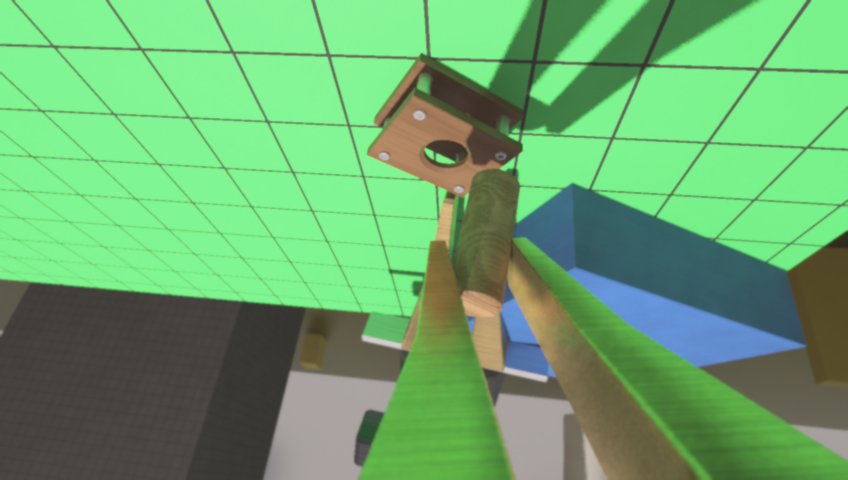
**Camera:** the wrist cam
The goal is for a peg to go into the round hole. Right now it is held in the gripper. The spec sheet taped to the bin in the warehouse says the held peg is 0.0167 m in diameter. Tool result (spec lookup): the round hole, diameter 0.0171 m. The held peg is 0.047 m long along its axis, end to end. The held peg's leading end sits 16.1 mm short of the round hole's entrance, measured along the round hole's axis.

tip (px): (496, 182)
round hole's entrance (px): (445, 157)
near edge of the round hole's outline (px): (445, 142)
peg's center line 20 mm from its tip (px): (487, 231)
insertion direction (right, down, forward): [0.12, -0.87, 0.47]
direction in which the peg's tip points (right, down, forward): [0.22, -0.84, 0.49]
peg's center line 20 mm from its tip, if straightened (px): (493, 233)
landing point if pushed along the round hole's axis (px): (498, 145)
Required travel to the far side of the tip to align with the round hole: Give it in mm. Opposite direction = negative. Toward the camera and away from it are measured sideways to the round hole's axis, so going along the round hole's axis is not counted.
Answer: 8.9
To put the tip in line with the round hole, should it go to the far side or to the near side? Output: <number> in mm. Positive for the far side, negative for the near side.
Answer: 8.9
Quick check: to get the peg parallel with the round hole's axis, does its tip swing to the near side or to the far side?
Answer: near side
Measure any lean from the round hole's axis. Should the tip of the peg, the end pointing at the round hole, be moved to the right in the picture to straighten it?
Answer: No
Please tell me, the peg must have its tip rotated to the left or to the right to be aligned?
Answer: To the left.
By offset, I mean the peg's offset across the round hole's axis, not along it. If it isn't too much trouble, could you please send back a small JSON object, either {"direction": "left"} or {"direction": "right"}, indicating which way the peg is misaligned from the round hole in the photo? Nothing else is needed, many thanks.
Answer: {"direction": "right"}
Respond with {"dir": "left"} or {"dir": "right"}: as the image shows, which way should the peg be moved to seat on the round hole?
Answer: {"dir": "left"}
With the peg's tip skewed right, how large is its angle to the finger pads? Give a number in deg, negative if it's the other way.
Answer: 15
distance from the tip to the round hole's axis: 20.7 mm
